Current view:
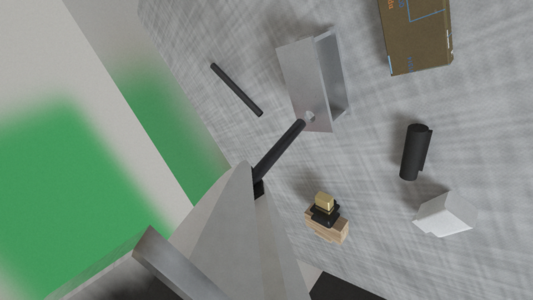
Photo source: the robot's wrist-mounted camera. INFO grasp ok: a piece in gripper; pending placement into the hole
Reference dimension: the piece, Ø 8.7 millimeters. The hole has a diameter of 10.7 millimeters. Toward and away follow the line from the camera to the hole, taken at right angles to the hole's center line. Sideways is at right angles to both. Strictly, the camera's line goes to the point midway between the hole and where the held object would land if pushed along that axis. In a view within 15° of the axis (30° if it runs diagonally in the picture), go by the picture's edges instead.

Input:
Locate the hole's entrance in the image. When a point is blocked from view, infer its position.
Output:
(309, 116)
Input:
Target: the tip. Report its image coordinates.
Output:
(301, 123)
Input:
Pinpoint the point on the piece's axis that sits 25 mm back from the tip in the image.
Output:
(283, 143)
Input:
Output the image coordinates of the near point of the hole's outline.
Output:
(313, 113)
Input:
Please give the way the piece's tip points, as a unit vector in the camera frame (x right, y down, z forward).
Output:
[0.59, -0.63, 0.50]
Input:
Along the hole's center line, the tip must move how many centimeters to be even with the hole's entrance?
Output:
1.14 cm
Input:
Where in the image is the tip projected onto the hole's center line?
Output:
(301, 123)
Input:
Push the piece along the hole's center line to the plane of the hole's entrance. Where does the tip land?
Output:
(309, 116)
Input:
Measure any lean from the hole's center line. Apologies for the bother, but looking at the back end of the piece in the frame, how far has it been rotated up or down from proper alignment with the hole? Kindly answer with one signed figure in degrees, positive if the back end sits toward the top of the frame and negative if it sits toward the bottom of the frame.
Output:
-8°
